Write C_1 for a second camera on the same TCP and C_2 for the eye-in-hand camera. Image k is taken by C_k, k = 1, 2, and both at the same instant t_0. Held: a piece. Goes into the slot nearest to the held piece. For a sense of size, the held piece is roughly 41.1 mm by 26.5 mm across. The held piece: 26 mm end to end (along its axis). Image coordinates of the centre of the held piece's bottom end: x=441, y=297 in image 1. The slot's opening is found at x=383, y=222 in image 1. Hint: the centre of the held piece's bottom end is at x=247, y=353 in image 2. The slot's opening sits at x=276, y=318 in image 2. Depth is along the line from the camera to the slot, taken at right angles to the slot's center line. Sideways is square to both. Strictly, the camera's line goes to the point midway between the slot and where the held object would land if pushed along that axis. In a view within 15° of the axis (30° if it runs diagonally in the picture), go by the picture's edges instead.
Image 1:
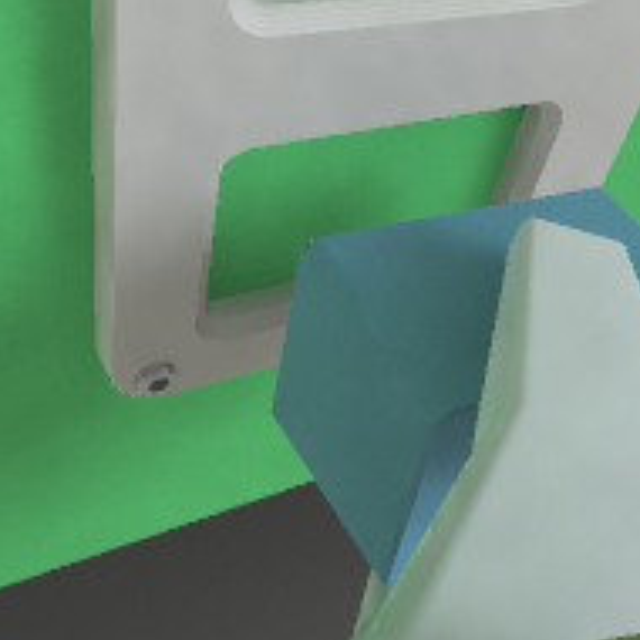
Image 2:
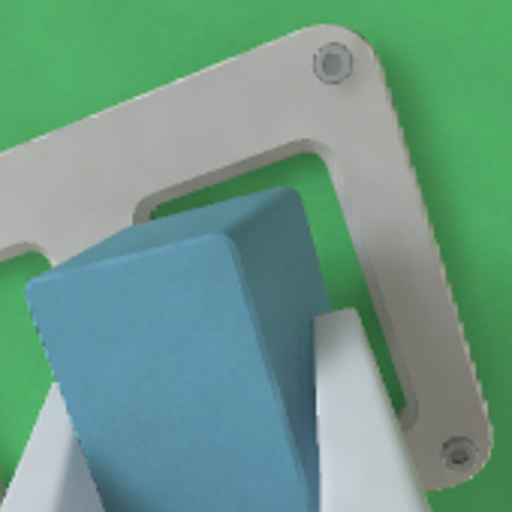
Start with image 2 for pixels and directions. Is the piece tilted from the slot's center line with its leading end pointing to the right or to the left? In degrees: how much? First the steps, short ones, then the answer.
Leading end at x=247, y=353
20 mm back along its center line: x=194, y=412
If it were straight, that would be at x=214, y=412
The difference has a component of 17.8 px to the left
At about 8.56 px/mm, that's 17.8 / 8.56 = 2.1 mm
Its rear end leans asin(2.1 / 20) = 6° that way, so its leading end points to the right
So: right, 6°
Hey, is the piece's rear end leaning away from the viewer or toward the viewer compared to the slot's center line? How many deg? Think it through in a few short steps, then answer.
If it were straight, the piece would be seen about 23° from end-on
It's seen about 28° from end-on
Its rear end leans 28 - 23 = 5° away from the viewer, so its leading end points toward the viewer
So: away, 5°
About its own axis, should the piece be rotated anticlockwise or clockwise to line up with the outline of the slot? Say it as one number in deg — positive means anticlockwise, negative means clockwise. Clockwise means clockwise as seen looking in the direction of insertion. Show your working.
Across its leading end, its midline runs from x=204, y=210 to x=287, y=484
Matched to the slot, that would run from x=195, y=213 to x=295, y=482
So it's rolled about 4° clockwise
So: 4
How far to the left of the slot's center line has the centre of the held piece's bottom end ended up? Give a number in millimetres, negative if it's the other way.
1.1
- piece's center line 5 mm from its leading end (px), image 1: x=464, y=325
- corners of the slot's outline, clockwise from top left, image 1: x=229, y=165, x=555, y=111, x=493, y=263, x=209, y=334
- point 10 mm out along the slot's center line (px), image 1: x=421, y=281
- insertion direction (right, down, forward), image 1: [-0.50, -0.76, 0.41]
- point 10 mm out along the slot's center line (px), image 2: x=263, y=340
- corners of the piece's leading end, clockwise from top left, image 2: x=120, y=232, x=295, y=186, x=373, y=474, x=207, y=493
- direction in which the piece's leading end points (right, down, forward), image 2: [0.35, -0.38, 0.86]
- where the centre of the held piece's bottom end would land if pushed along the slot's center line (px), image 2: x=266, y=321
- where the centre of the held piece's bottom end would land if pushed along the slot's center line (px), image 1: x=386, y=213
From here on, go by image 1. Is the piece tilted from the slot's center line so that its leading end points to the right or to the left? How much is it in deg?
left, 5°
